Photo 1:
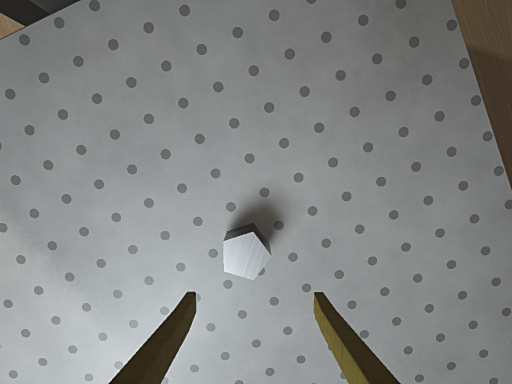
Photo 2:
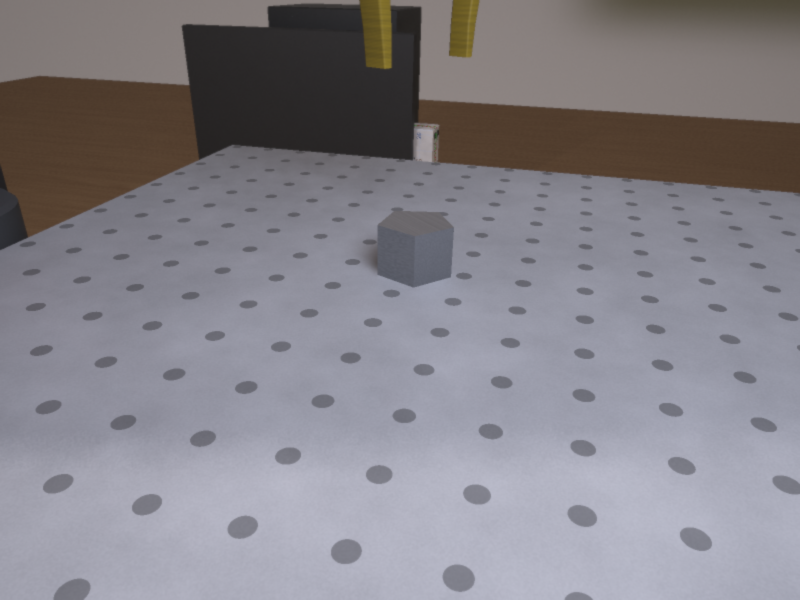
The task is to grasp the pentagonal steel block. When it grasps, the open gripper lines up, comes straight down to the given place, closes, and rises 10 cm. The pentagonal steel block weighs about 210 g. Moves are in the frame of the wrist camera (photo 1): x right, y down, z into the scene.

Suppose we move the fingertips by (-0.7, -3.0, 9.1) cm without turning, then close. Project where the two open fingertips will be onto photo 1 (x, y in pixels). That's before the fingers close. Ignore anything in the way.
(211, 222) and (282, 222)

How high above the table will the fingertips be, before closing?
0.9 cm

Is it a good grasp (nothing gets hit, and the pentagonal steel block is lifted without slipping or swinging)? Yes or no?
No
